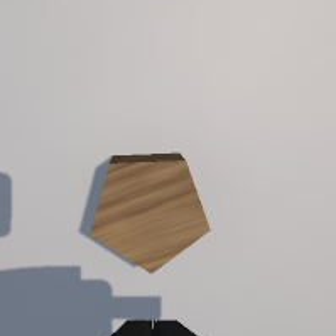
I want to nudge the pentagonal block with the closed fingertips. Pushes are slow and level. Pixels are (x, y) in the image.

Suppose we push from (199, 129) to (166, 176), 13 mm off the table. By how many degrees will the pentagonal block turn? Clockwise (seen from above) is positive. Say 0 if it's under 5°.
0
